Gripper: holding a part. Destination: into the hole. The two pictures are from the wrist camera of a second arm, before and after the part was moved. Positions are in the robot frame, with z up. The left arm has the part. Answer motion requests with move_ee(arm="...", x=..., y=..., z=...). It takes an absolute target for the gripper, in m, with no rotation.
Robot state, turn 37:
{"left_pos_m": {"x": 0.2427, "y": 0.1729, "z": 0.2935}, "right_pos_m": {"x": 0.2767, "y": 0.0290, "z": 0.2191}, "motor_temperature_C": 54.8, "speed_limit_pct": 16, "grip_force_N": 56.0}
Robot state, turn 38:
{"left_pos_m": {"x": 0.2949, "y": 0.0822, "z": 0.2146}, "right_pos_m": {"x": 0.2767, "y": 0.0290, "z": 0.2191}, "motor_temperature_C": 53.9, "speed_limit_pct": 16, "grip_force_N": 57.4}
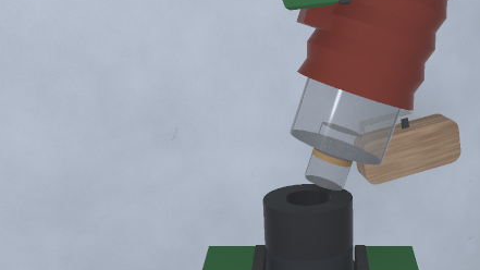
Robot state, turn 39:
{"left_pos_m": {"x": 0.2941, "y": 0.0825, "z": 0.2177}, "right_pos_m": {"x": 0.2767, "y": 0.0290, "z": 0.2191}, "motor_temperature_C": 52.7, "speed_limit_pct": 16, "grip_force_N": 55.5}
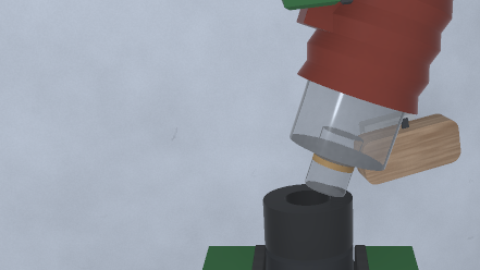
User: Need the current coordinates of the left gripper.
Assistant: {"x": 0.2941, "y": 0.0825, "z": 0.2177}

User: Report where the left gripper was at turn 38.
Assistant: {"x": 0.2949, "y": 0.0822, "z": 0.2146}
